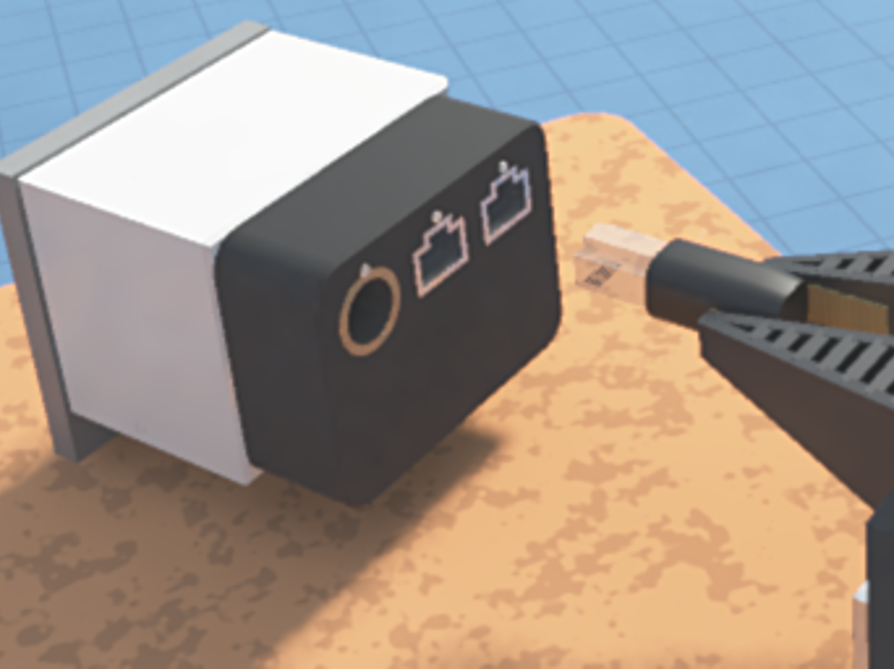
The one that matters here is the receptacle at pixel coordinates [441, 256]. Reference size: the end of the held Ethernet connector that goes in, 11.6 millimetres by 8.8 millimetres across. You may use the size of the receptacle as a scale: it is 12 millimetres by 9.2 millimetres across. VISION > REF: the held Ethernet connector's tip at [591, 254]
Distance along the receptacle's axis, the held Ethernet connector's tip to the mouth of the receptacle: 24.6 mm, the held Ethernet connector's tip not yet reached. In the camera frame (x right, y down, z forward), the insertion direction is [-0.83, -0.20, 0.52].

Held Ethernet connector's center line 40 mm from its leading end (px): [788, 315]
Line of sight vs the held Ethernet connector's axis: 62°
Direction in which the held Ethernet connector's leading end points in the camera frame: [-0.85, -0.21, 0.48]
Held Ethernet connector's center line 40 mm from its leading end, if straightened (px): [784, 314]
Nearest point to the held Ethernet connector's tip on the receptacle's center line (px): [550, 292]
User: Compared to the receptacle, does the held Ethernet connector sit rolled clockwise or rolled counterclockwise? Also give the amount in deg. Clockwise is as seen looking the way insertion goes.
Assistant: 0°
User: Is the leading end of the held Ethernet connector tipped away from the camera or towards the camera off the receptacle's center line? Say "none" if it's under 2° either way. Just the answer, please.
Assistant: Towards
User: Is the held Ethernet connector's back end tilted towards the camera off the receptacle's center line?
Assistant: No
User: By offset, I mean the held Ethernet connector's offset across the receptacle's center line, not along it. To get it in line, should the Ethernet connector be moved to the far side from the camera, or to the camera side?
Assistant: To the camera side, 9.5 mm.
